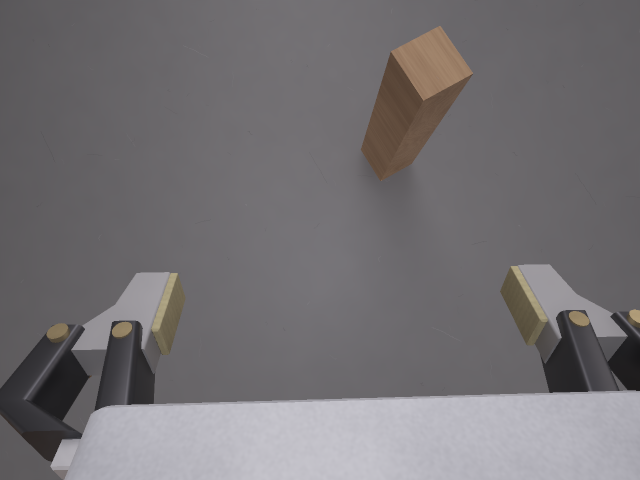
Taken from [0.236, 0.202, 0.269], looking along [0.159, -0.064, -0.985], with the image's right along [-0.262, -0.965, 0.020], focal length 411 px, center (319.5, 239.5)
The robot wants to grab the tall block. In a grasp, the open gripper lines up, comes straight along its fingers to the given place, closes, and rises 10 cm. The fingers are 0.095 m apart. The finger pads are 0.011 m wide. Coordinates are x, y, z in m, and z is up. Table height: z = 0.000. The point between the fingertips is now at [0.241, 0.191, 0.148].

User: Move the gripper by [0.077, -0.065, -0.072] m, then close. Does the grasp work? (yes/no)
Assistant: yes

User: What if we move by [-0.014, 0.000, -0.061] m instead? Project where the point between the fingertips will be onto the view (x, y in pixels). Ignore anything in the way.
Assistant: [342, 322]

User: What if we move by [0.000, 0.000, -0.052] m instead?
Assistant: [334, 290]

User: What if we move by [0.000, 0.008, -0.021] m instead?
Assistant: [318, 291]

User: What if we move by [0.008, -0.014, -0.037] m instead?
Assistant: [365, 259]

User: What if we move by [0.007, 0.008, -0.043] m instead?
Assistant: [311, 277]

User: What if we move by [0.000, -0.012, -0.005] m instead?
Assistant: [382, 272]

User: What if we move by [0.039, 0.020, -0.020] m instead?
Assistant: [255, 194]
